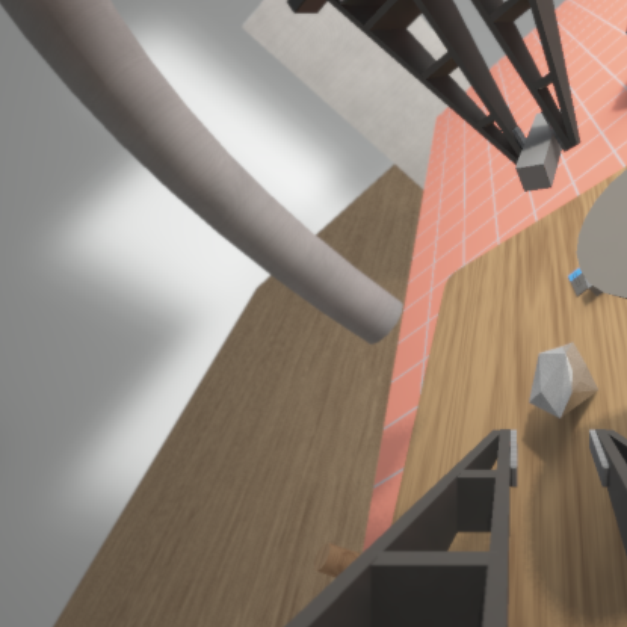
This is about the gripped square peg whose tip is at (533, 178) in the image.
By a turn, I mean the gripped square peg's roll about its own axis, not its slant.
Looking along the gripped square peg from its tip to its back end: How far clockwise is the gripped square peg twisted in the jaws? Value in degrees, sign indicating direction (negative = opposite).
21.0

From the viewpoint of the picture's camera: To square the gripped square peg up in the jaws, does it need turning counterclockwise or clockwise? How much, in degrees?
21.0° counterclockwise

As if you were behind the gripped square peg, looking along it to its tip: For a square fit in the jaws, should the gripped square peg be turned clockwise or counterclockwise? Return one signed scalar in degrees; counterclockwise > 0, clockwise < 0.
-21.0

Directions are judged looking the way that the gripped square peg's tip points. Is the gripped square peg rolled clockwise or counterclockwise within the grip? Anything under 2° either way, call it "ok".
counterclockwise
